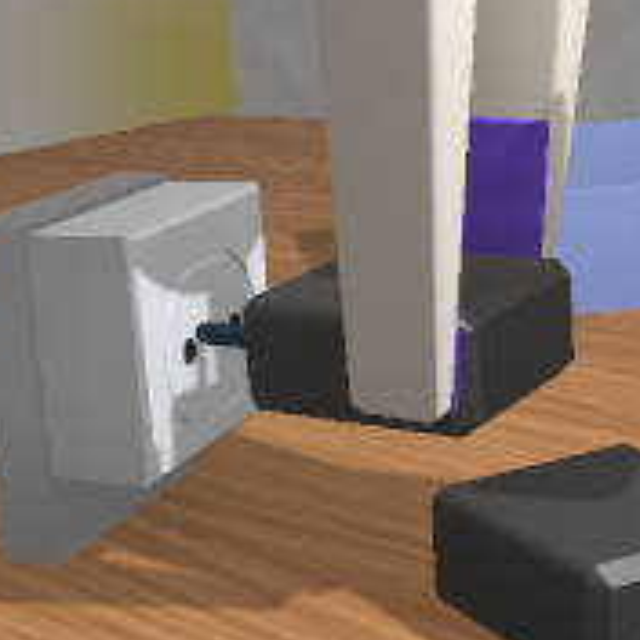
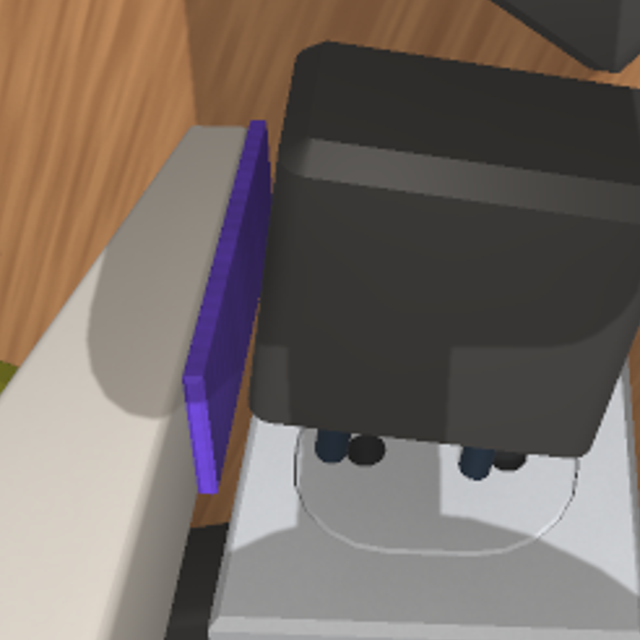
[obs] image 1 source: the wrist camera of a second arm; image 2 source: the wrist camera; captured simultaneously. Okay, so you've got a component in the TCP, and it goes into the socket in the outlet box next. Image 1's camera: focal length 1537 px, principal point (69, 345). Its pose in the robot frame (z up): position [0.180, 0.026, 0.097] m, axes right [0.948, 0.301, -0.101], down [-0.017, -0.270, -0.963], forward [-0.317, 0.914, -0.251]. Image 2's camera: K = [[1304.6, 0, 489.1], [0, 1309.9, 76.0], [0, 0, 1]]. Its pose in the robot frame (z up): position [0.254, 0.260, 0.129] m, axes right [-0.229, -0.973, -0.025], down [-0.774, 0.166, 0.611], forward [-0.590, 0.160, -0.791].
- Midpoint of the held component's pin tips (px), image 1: (231, 318)
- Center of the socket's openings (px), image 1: (212, 338)
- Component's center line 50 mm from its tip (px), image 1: (468, 341)
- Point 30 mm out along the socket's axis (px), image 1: (360, 346)
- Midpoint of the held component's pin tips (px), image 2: (402, 460)
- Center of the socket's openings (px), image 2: (436, 452)
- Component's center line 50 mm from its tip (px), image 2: (471, 185)
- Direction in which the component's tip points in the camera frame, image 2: [-0.19, 0.77, 0.61]
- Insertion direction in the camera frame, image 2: [-0.02, 0.79, 0.61]
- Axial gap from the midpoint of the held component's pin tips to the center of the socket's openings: 0.2 cm
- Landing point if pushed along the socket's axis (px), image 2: (403, 469)
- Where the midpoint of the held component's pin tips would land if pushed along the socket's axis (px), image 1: (221, 318)
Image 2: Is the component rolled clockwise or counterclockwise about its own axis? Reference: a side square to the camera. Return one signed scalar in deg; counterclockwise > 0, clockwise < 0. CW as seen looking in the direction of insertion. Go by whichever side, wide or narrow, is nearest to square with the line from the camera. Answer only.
+9
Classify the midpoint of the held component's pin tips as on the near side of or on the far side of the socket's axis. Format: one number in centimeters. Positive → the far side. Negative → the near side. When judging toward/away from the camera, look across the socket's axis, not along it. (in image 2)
-0.2
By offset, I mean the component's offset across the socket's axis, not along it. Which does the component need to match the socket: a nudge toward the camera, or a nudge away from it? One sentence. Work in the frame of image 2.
It needs a nudge away from the camera.
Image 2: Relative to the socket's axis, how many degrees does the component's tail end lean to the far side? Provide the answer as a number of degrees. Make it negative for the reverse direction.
-1
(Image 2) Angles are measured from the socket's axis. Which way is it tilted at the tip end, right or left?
left
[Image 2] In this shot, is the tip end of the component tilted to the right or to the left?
It's tilted to the left.
